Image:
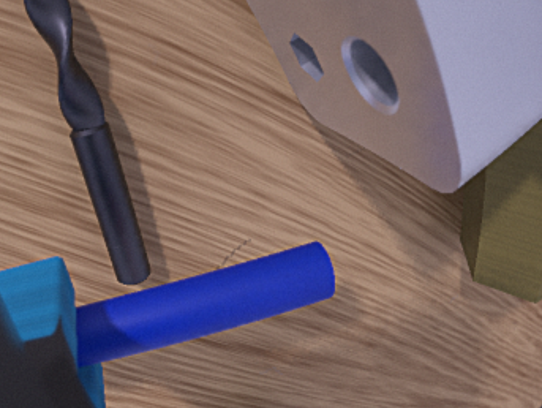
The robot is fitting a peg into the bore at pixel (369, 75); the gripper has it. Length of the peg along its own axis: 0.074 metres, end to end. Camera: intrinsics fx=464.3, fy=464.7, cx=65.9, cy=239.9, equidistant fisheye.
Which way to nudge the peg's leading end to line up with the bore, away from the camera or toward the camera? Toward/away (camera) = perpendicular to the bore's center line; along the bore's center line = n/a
toward
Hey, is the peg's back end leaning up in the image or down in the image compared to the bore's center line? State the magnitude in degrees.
up, 15 degrees
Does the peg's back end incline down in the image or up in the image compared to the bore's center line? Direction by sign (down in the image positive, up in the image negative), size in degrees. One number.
-15
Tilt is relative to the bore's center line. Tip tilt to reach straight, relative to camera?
10° toward the camera.
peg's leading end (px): [322, 269]
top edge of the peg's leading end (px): [314, 241]
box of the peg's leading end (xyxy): [310, 241, 335, 297]
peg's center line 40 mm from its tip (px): [101, 331]
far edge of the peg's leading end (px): [312, 270]
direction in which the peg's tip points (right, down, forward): [0.96, -0.26, -0.14]
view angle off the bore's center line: 63 degrees
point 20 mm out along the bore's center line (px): [260, 145]
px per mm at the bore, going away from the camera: 3.2
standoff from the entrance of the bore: 18.1 mm
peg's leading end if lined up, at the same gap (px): [271, 138]
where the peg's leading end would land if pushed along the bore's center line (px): [401, 216]
